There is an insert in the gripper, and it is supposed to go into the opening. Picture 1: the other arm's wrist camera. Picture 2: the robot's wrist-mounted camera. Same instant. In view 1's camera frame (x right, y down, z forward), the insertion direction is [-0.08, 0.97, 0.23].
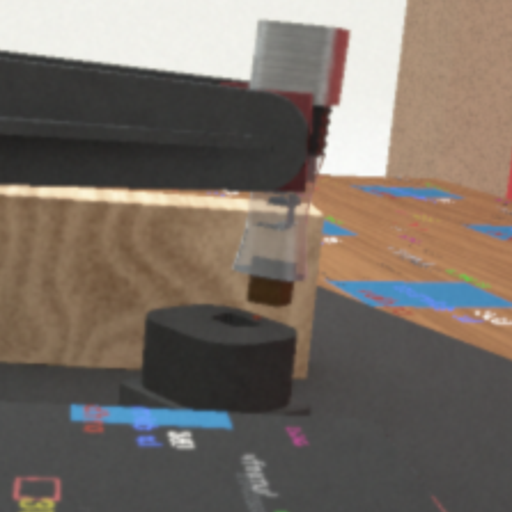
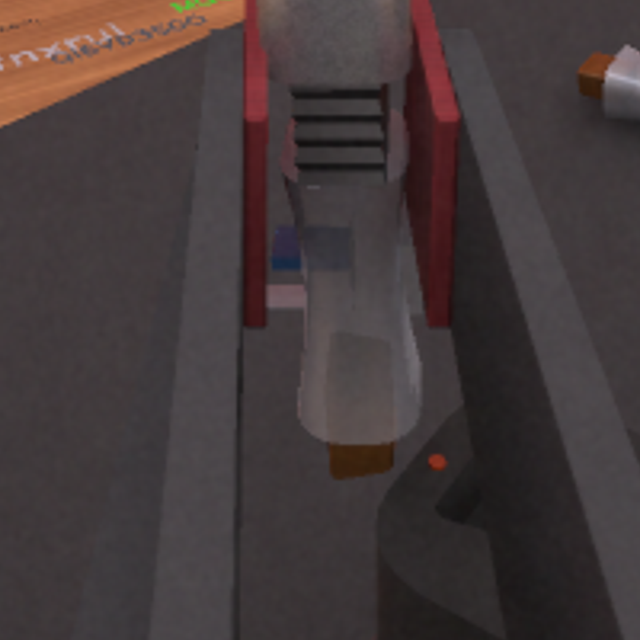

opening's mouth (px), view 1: x=234, y=320
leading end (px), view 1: x=265, y=302
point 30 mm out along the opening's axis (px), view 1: x=246, y=196
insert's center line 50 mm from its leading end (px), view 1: x=293, y=101
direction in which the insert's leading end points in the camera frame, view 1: [-0.11, 0.97, 0.21]
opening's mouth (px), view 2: x=492, y=491
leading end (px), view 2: x=363, y=445
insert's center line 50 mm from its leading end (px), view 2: x=339, y=41
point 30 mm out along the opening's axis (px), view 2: x=494, y=254
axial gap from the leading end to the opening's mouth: 2.1 mm
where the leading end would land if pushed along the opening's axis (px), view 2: x=364, y=460
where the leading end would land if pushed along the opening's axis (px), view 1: x=265, y=310
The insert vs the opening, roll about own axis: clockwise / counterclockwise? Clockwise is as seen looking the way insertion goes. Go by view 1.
counterclockwise
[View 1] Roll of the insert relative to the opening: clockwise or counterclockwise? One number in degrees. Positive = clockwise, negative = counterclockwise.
-30
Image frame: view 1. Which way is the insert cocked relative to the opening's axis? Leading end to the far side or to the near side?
near side
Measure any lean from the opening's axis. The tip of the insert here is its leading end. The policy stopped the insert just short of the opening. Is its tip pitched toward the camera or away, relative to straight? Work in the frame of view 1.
Its tip is pitched toward the camera.
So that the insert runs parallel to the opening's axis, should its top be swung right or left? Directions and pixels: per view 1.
left
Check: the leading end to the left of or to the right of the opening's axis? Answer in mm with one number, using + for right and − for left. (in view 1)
7.1
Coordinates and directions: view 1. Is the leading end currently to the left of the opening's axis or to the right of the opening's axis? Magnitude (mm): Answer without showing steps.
right, 7.1 mm
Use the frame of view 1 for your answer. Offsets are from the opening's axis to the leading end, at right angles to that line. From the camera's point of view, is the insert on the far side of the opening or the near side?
The far side
